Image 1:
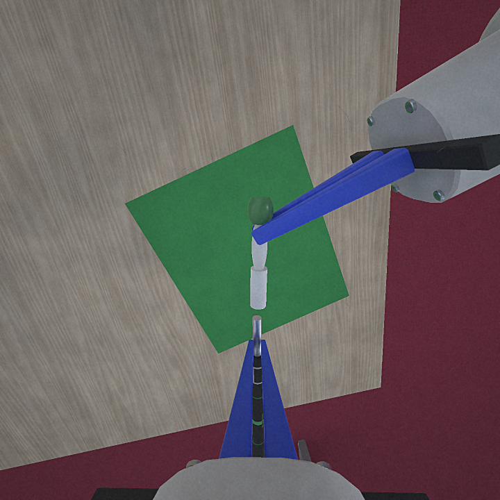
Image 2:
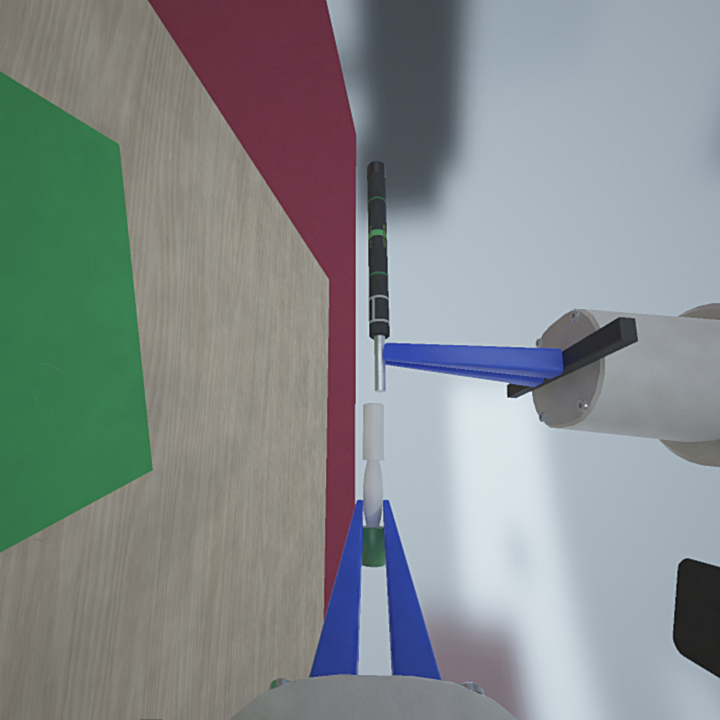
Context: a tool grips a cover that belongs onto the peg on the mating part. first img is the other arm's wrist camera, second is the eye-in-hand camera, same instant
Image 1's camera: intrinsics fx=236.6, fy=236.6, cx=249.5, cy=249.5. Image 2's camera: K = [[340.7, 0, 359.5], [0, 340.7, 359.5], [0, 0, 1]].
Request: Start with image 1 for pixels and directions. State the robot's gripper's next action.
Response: Shift the cover 1 mm left and 3 mm towards the camera. Then guide it straight on.
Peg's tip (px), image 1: (256, 317)
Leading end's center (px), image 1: (258, 305)
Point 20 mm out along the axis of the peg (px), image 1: (256, 288)
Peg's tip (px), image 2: (380, 391)
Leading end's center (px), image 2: (373, 404)
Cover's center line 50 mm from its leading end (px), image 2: (372, 524)
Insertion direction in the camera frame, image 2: [0.00, -0.95, 0.30]
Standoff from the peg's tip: 7 mm
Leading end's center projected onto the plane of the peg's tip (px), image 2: (373, 390)
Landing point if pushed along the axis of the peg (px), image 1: (258, 314)
